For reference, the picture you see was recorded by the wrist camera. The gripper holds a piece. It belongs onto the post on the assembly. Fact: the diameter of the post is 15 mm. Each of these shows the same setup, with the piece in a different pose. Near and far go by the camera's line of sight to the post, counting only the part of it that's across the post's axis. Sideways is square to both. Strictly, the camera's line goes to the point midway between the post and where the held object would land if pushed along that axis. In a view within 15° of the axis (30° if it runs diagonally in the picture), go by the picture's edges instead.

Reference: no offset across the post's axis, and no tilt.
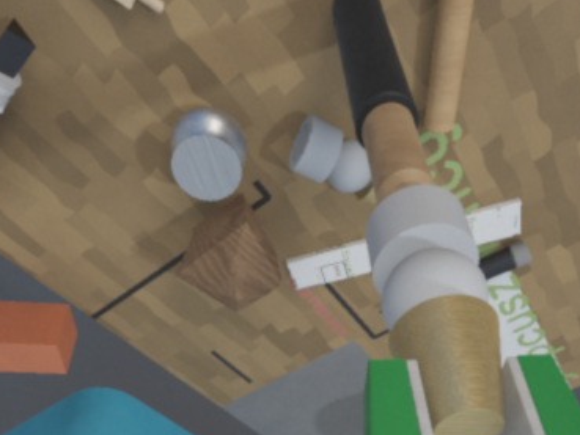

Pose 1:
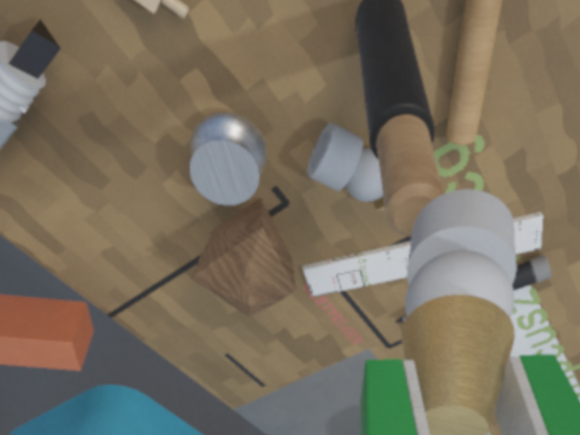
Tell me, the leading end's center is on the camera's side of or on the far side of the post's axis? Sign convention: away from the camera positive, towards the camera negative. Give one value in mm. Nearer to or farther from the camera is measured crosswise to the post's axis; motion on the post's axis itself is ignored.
+3.8

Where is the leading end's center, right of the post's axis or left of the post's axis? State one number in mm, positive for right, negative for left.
+9.5

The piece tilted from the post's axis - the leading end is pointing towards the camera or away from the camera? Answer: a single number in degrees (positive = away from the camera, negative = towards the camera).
+5

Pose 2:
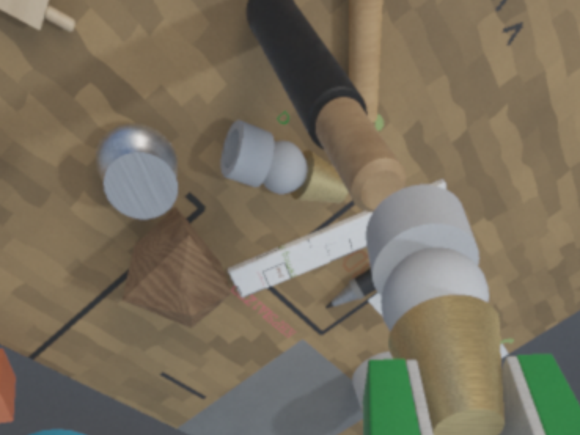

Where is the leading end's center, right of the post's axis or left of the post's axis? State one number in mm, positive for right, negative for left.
+1.7

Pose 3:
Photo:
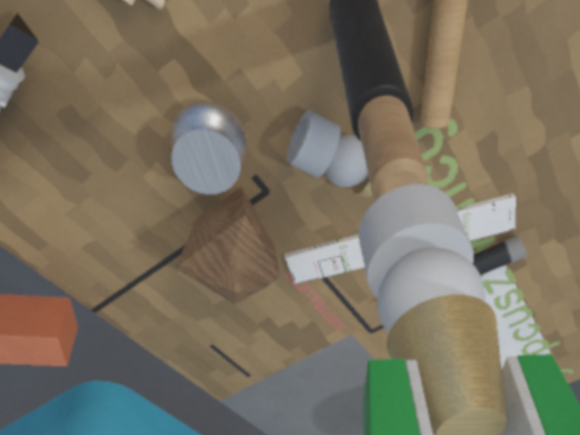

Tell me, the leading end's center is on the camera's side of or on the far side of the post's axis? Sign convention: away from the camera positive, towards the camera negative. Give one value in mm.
-1.4

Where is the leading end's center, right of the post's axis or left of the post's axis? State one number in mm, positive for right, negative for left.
-0.9

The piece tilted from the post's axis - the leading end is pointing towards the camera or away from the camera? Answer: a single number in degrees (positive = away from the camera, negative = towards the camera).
-1

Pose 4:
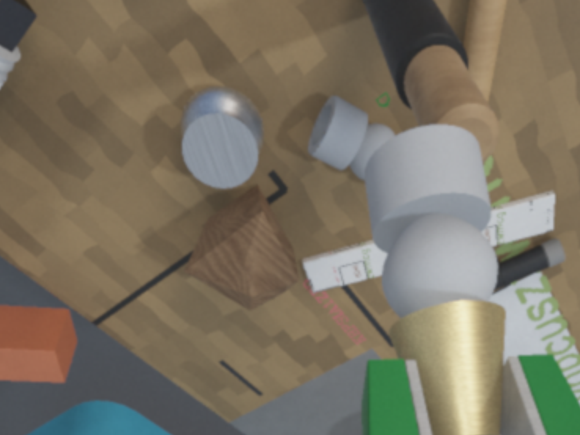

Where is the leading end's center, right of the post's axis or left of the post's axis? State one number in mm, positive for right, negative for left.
-9.7

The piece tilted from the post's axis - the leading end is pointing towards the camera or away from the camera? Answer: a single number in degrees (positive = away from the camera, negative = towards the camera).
-25

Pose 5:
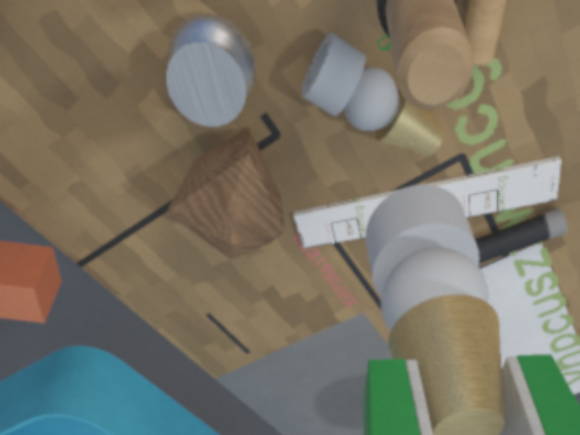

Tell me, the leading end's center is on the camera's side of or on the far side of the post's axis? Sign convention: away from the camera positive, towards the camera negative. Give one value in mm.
+31.1

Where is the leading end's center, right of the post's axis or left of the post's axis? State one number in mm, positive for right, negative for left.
-10.6

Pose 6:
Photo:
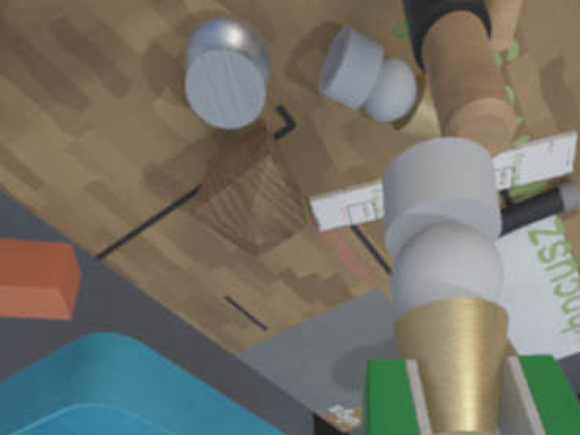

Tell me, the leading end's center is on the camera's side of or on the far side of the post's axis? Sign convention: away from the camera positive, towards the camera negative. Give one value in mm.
+3.5

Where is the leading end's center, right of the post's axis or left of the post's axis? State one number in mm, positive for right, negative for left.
-10.6

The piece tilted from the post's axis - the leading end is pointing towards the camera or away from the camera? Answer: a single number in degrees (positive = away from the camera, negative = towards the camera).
-10

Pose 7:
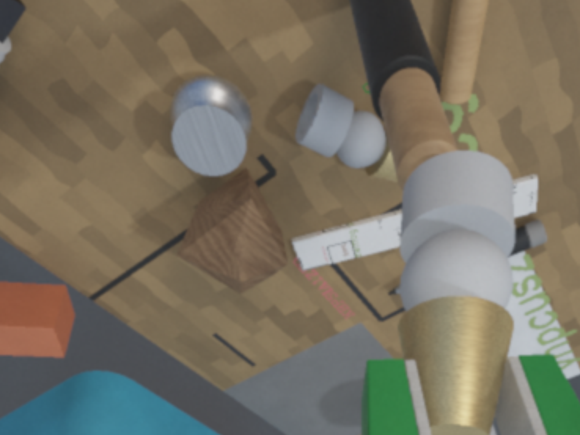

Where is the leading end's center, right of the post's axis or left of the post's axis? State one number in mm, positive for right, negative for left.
+4.2

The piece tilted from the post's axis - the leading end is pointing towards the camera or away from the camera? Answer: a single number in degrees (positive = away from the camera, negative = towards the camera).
-6
